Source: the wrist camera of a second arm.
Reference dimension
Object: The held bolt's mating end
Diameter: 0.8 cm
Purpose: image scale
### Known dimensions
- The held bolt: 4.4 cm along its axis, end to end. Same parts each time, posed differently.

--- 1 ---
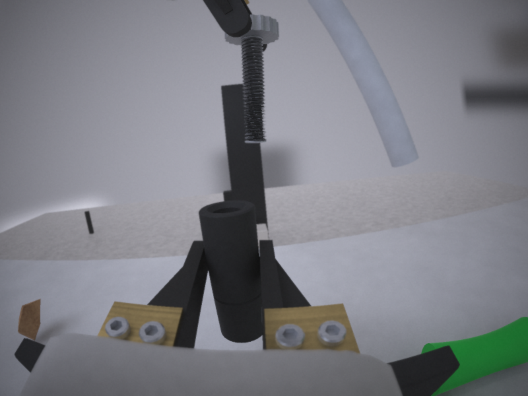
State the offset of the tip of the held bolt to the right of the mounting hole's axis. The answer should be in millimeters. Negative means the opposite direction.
11.3

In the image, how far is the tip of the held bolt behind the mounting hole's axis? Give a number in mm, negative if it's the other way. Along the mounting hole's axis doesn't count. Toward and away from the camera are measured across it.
20.5

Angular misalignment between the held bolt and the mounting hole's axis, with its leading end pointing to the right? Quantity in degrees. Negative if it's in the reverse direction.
-2.3

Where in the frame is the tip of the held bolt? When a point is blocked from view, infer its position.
(255, 142)

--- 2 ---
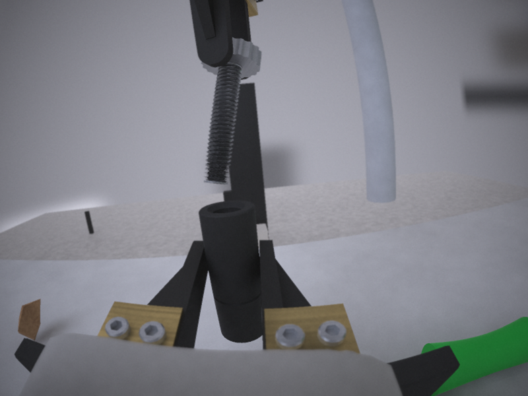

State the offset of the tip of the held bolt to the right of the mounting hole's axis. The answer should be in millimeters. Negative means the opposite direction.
-2.2

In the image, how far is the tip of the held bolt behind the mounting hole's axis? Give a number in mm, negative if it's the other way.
5.3

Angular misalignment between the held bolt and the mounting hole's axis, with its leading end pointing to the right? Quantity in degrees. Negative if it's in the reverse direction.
-12.1

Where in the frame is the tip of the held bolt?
(216, 183)

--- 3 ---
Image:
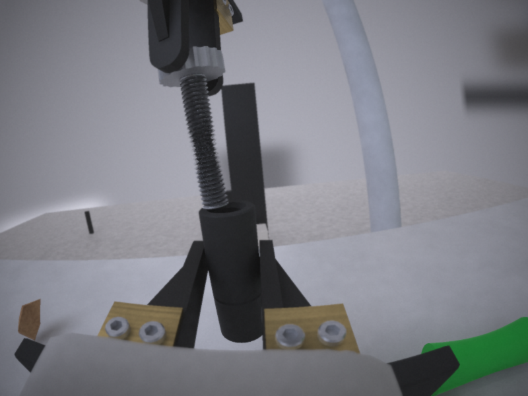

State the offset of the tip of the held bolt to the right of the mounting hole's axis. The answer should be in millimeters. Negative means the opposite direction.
-3.0

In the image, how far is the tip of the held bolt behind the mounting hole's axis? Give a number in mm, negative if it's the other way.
1.3

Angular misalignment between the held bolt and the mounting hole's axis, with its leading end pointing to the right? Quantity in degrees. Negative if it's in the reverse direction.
4.7

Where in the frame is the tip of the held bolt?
(215, 205)

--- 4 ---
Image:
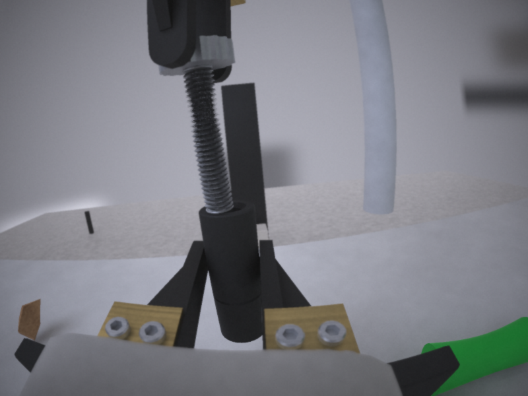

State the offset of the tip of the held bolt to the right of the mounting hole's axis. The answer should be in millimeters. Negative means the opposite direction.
-1.9

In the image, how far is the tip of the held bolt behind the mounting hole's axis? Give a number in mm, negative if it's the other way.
-2.7

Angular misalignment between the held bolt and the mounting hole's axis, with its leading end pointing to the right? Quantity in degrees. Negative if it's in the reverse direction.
3.3

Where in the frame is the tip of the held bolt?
(219, 208)
